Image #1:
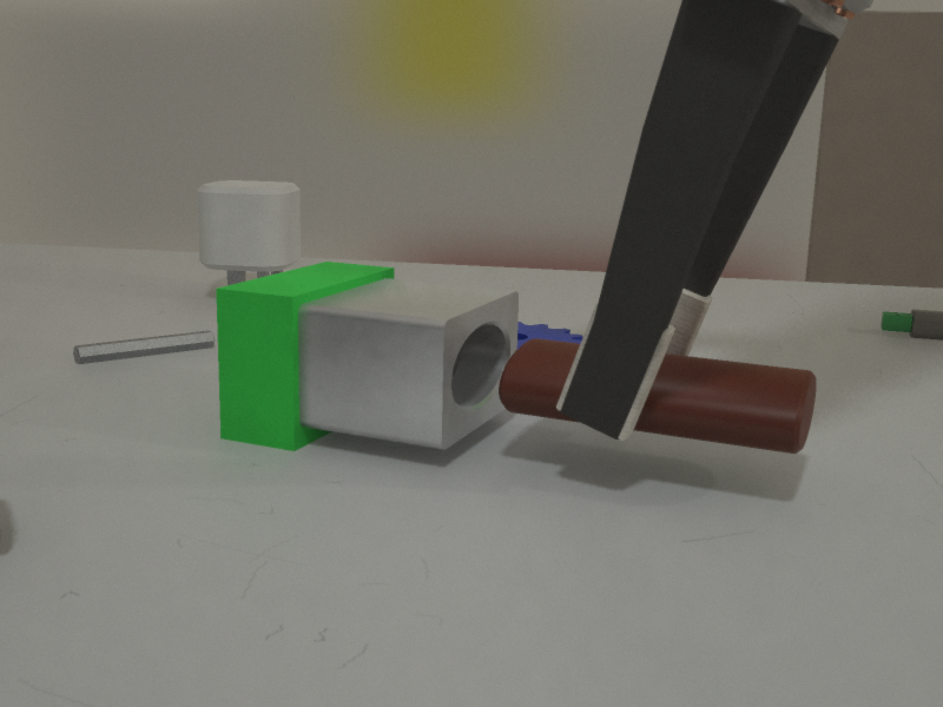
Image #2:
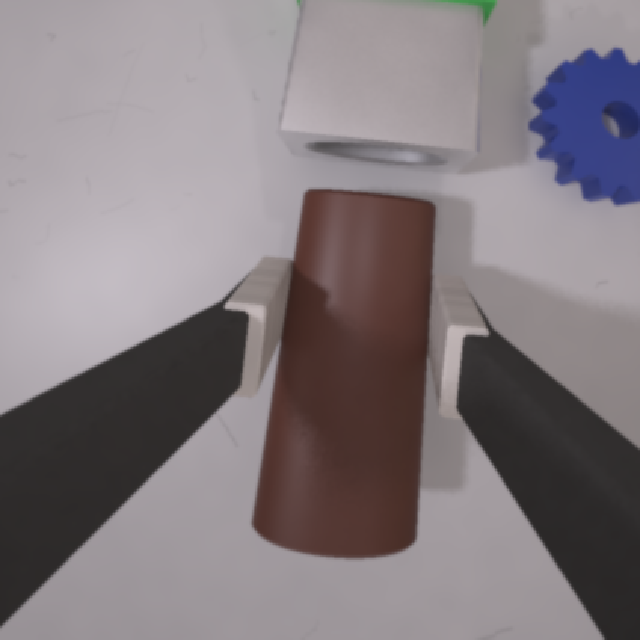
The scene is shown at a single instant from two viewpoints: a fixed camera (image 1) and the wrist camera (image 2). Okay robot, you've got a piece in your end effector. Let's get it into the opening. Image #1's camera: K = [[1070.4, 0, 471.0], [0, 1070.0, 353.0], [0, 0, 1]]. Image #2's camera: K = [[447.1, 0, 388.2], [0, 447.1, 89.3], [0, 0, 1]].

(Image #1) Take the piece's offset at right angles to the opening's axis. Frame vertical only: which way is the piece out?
Toward the bottom
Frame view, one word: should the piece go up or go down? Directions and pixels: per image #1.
up
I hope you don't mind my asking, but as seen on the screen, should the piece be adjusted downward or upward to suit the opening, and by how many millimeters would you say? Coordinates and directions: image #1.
Upward, 1.0 mm
